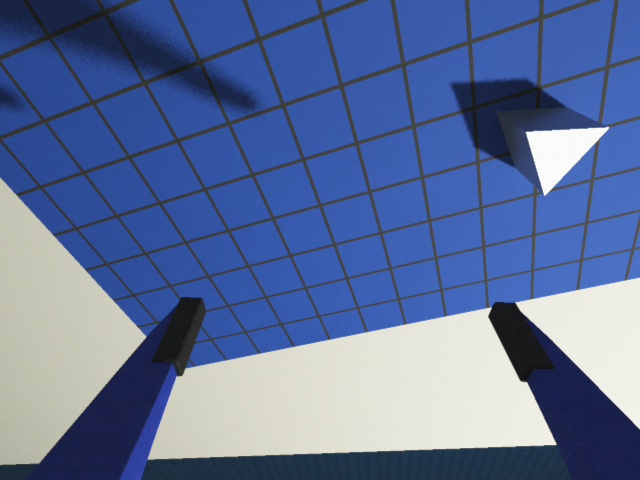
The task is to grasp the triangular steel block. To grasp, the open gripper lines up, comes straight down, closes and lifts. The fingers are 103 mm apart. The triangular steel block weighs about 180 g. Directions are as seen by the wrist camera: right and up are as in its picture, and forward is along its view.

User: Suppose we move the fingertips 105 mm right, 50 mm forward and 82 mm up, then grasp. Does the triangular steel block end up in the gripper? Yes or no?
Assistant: Yes

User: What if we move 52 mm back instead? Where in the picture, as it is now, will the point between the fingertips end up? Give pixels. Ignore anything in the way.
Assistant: [366, 353]

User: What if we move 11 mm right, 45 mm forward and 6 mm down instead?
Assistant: [362, 301]
